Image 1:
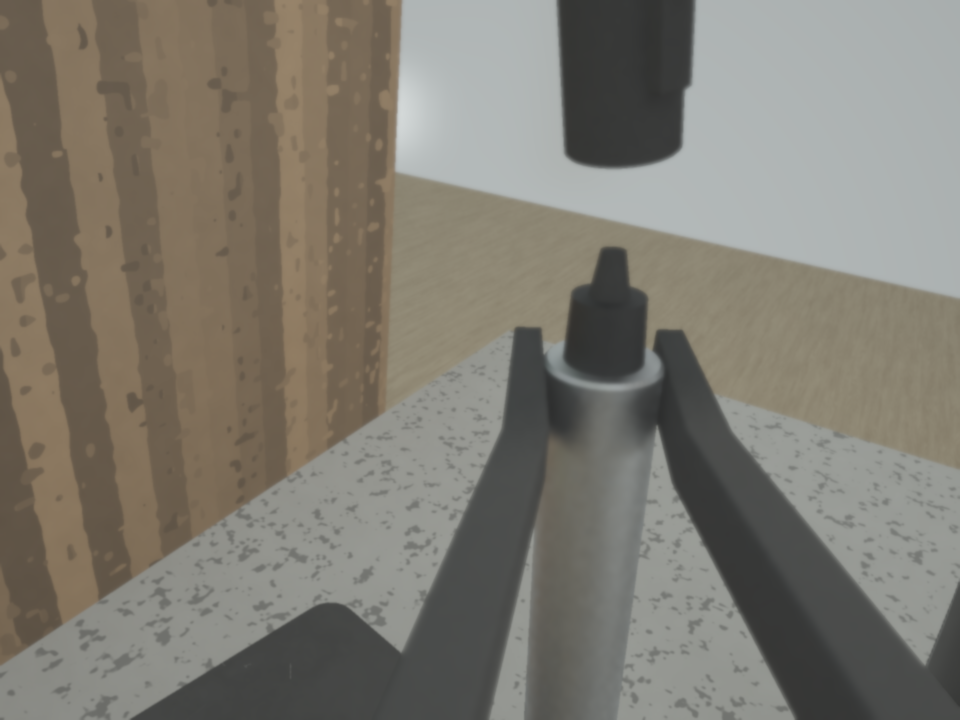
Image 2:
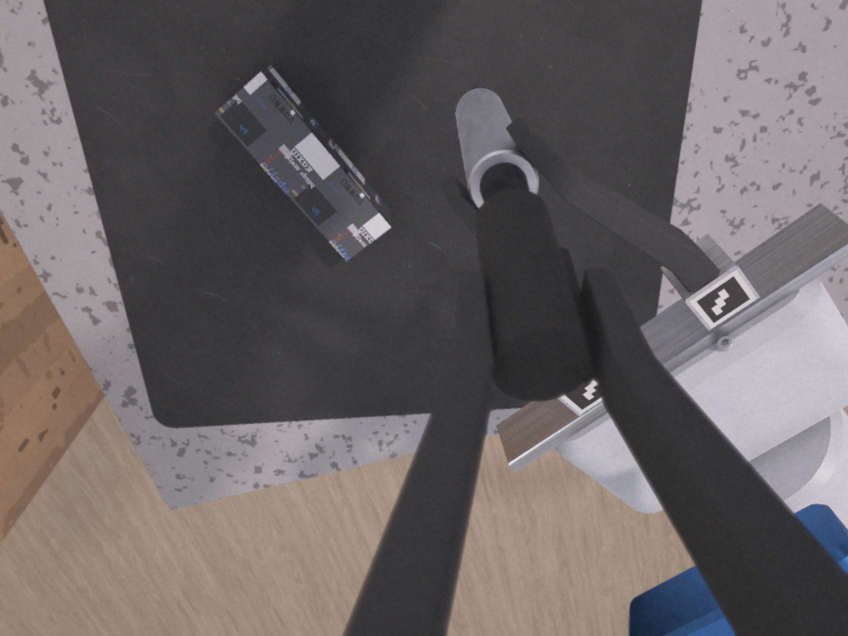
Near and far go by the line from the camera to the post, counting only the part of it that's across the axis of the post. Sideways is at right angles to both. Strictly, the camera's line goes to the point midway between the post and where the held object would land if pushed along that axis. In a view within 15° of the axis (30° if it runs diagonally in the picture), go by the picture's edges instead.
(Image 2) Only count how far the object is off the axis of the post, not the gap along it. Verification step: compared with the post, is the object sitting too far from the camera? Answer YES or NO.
NO

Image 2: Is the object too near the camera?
Yes

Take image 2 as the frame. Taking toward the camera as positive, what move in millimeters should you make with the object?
-2.3 mm

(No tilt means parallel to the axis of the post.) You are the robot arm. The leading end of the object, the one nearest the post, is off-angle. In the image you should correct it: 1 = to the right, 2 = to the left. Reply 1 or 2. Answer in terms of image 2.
2

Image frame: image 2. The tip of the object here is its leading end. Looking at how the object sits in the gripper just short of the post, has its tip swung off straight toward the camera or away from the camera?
Its tip has swung 10° toward the camera.

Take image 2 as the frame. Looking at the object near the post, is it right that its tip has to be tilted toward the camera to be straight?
No

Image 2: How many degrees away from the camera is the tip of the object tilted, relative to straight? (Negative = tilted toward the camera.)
-10°
